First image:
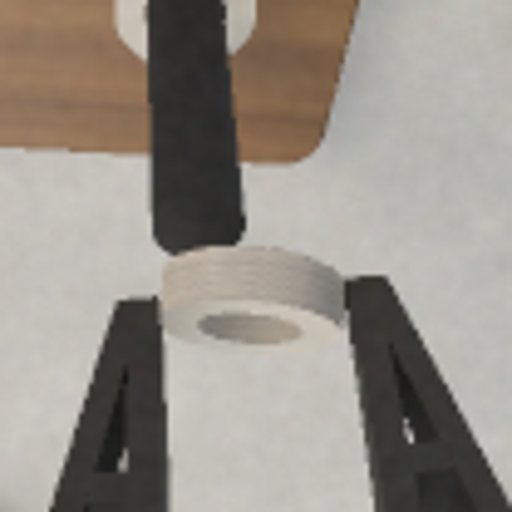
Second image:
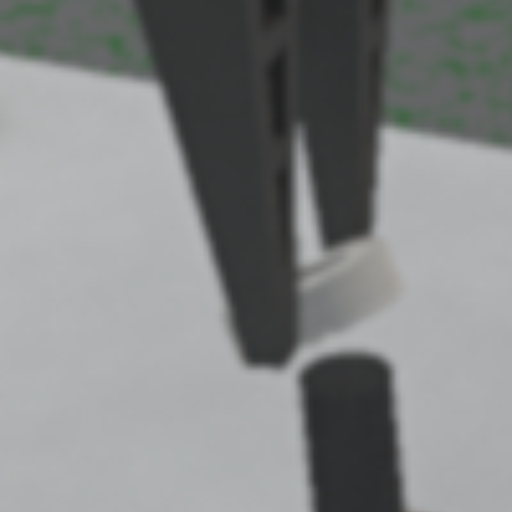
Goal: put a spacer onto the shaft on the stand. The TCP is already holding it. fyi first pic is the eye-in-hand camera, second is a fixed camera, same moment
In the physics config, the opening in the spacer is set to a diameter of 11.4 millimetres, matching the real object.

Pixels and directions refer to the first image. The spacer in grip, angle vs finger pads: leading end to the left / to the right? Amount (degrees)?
right, 10°
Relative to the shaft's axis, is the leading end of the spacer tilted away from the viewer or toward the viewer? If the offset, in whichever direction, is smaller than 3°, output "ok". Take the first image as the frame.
toward
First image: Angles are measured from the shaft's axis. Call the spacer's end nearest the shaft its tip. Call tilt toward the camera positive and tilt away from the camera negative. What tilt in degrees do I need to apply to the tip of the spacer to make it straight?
-25°
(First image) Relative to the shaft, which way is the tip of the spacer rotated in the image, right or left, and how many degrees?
Right, 9 degrees
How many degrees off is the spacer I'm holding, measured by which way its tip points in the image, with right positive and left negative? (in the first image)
9°
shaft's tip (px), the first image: [198, 227]
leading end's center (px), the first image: [254, 277]
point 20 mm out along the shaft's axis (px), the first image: [207, 361]
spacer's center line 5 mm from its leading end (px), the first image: [250, 321]
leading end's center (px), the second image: [323, 325]
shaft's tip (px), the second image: [345, 374]
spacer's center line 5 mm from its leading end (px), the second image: [304, 283]
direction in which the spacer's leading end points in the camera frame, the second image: [0.40, 0.91, -0.07]
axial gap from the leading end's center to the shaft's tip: 9.0 mm
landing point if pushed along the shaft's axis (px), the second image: [330, 399]
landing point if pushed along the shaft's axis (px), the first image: [248, 220]
